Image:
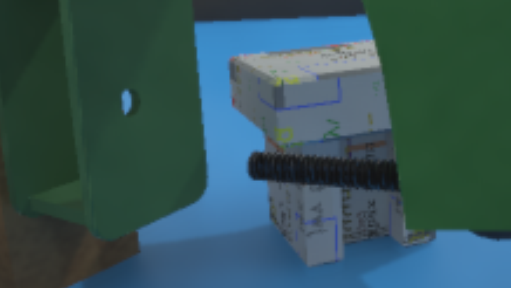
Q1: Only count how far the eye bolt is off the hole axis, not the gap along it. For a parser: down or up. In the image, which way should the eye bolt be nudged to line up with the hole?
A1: up
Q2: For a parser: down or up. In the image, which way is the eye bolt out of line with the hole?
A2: down
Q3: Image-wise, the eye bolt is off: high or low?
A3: Low
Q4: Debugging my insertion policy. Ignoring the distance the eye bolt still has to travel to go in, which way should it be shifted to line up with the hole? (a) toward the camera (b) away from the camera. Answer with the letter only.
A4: a
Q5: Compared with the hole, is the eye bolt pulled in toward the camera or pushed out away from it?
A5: Pushed out
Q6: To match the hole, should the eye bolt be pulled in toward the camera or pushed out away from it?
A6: Pulled in
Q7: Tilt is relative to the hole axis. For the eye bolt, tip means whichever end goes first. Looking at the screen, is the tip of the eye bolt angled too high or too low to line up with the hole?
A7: Too low
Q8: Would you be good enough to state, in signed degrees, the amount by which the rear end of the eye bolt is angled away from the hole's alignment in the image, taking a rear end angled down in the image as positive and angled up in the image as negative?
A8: -2°
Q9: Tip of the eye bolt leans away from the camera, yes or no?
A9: No
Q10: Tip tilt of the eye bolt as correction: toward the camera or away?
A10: As correction, the tip should be tilted 5° away from the camera.
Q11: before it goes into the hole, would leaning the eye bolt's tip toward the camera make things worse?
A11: yes
